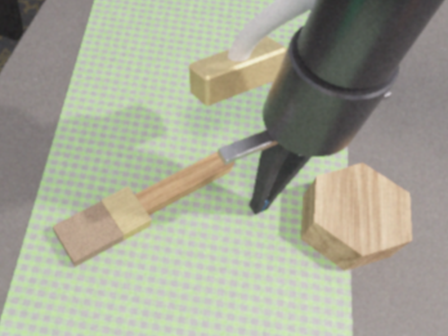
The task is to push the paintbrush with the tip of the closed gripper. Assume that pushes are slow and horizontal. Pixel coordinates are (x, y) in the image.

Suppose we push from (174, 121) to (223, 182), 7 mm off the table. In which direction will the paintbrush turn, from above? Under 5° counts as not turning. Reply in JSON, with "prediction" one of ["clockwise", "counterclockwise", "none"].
{"prediction": "clockwise"}

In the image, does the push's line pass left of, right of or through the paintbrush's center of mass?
Right of it

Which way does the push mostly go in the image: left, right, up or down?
down
